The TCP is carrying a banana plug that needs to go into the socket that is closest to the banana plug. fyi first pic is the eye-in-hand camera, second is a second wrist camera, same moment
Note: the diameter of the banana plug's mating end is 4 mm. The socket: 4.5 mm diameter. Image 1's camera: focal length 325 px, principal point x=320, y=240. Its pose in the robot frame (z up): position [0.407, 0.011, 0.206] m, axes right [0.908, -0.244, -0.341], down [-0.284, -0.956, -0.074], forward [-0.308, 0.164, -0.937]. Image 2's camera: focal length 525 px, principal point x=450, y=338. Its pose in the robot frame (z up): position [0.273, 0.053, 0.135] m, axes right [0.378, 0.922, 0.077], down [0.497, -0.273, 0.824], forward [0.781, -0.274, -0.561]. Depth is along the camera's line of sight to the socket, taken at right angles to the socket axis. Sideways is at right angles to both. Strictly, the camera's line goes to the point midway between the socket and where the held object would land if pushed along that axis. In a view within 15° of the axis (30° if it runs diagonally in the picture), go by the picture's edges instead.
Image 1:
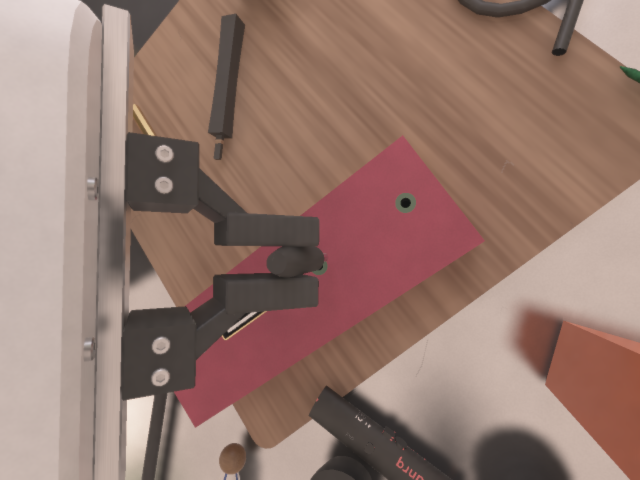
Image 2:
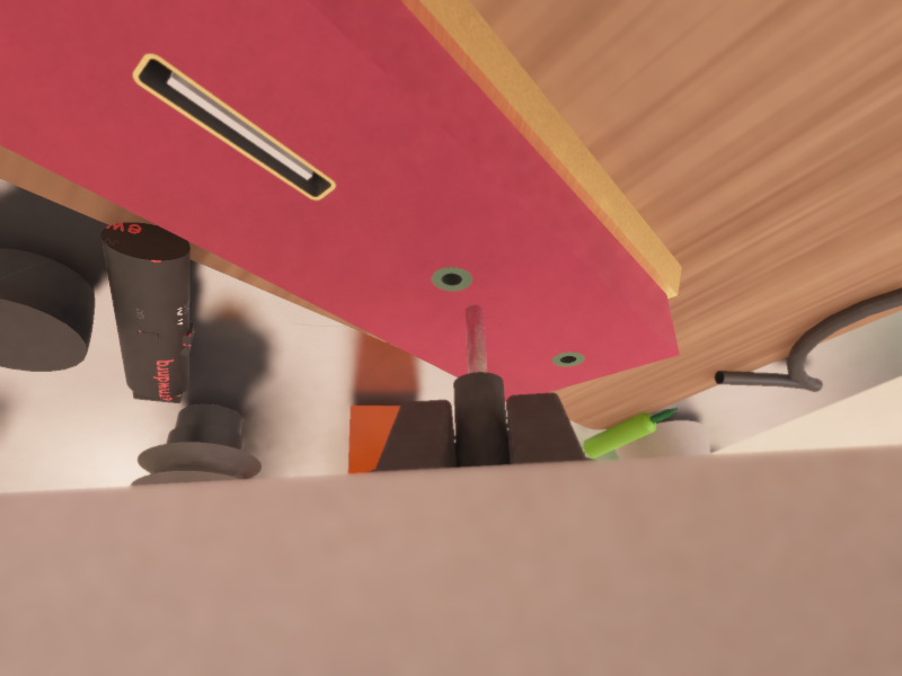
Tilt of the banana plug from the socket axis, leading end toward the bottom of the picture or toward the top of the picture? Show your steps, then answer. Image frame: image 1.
Leading end at x=324, y=257
50 mm back along its center line: x=280, y=262
If it were straight, that would be at x=283, y=271
The difference has a component of 9.2 px toward the top of the picture
At about 3.27 px/mm, that's 9.2 / 3.27 = 2.8 mm
Its rear end leans asin(2.8 / 50) = 3° that way, so its leading end points toward the bottom of the picture
Answer: down
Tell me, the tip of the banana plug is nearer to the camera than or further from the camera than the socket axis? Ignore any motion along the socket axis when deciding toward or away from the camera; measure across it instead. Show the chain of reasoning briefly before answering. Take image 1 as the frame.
Image 1: leading end at x=324, y=257, socket at x=318, y=265
Image 2: leading end at x=473, y=308, socket at x=451, y=279
Let g be the gap along the axis, d the offset away from image 1's camera, and s the offset downward in image 1
s ≈ -2.7 mm
In image 1 it looks -4.0 mm out along the axis: 0.29 g + 0.96 d + 0.03 s = -4.0
In image 2 it looks 6.1 mm out along the axis: 0.81 g - 0.51 d + 0.27 s = 6.1
Solving: g = 4.9 mm, d = -5.6 mm
Answer: nearer
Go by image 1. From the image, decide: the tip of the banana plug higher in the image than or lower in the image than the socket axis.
higher
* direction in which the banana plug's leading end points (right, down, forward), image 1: [0.28, 0.02, 0.96]
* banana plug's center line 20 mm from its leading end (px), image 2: x=478, y=392
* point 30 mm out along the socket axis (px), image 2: x=447, y=409
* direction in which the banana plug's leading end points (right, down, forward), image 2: [-0.03, -0.86, 0.51]
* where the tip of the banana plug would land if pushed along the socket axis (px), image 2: x=474, y=289
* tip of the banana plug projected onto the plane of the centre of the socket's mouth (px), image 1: x=327, y=256
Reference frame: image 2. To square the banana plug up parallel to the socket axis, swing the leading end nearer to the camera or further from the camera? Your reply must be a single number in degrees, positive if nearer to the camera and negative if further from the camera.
1
